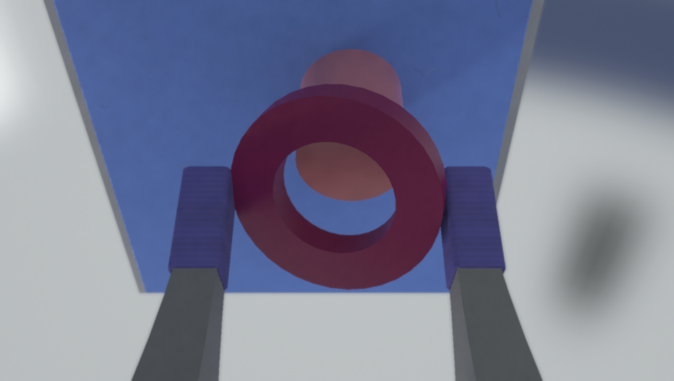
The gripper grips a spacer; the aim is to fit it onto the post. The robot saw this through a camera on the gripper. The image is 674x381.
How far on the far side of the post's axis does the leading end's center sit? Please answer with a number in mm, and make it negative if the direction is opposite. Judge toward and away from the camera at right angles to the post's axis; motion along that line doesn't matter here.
0.0
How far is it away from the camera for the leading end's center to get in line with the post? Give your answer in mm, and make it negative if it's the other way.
0.0
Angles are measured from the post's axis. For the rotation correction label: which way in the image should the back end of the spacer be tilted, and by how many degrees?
Right, 13°
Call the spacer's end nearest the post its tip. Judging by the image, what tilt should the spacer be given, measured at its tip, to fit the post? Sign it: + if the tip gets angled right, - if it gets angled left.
-13°
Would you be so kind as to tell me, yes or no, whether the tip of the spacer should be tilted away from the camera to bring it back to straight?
No
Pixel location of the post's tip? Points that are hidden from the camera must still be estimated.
(352, 160)
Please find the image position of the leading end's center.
(341, 183)
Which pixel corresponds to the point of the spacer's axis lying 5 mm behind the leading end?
(335, 195)
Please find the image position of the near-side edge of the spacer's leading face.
(346, 84)
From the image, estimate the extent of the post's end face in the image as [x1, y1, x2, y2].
[295, 114, 409, 200]
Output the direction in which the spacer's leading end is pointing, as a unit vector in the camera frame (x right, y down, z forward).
[0.24, -0.46, 0.85]
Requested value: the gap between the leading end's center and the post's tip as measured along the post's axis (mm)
6.8 mm
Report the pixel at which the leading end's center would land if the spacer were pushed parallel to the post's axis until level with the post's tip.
(341, 160)
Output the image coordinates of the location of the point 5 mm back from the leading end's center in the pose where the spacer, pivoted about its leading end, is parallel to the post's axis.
(341, 201)
